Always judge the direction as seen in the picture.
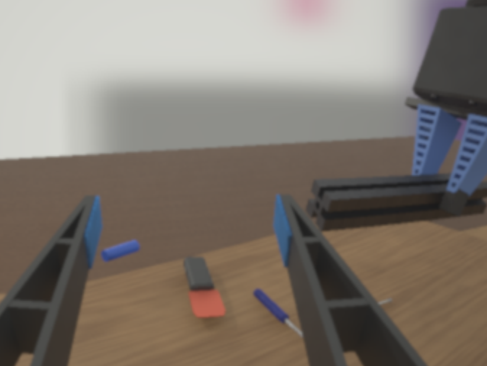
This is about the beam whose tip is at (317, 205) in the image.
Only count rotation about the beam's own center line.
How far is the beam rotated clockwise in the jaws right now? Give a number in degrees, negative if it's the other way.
+17
